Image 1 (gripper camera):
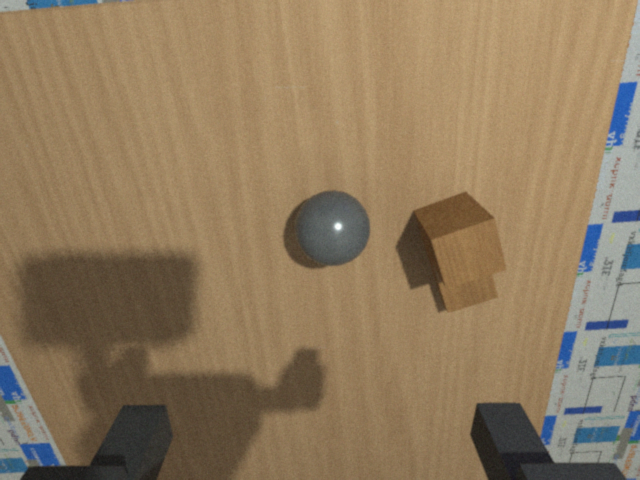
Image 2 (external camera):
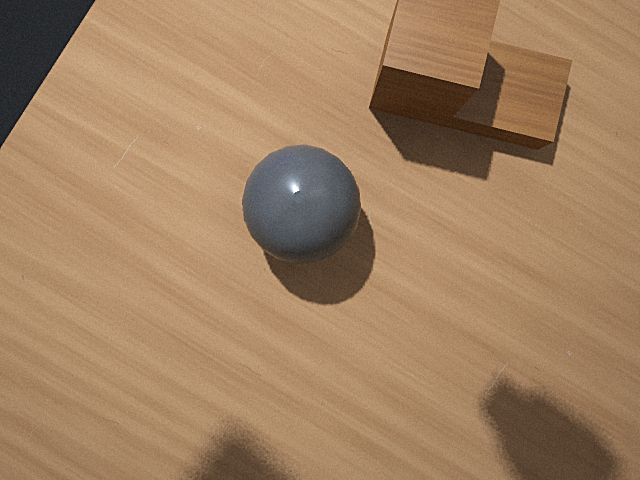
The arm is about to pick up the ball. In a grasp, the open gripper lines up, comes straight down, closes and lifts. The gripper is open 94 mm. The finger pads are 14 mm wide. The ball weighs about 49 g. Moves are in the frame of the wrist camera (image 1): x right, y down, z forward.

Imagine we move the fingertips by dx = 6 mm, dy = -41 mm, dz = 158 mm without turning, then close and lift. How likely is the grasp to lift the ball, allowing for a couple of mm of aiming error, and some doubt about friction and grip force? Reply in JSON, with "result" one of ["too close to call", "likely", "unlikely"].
{"result": "unlikely"}

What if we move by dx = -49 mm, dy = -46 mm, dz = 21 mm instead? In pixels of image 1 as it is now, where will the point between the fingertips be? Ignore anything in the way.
[186, 265]

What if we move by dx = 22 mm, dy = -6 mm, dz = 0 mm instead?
[391, 395]

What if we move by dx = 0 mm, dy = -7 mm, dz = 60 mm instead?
[320, 343]

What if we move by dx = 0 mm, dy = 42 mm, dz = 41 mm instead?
[321, 472]
